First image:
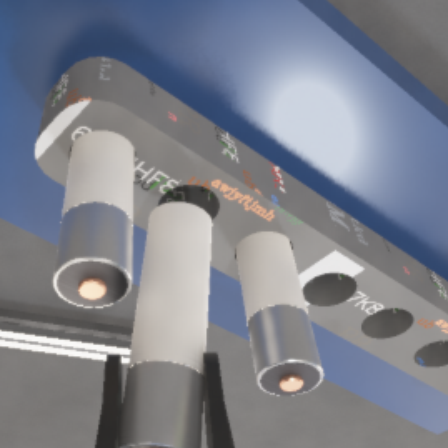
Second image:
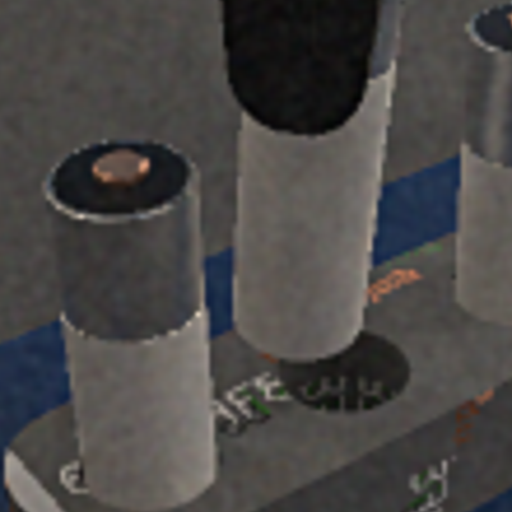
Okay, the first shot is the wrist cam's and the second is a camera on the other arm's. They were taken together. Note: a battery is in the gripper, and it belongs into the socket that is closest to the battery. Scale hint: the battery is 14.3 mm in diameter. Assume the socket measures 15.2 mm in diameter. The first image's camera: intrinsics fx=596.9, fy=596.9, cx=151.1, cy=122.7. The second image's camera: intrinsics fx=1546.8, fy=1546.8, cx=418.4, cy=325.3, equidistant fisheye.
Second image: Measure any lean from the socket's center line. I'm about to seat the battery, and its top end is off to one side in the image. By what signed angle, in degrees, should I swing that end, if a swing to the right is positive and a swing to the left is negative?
-4°

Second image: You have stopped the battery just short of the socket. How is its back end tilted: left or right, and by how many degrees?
Right, 4°

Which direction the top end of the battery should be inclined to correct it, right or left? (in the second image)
It should be inclined to the left.

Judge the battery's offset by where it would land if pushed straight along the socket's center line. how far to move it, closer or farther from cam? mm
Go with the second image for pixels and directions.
farther, 1.3 mm

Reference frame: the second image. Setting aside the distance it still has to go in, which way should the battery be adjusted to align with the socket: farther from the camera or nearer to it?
Farther

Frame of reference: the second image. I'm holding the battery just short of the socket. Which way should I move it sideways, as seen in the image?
Right.

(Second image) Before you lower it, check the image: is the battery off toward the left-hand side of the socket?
Yes

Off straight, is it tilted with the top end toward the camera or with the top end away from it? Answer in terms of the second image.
Top toward

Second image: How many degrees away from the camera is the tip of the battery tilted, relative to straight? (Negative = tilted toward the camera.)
9°
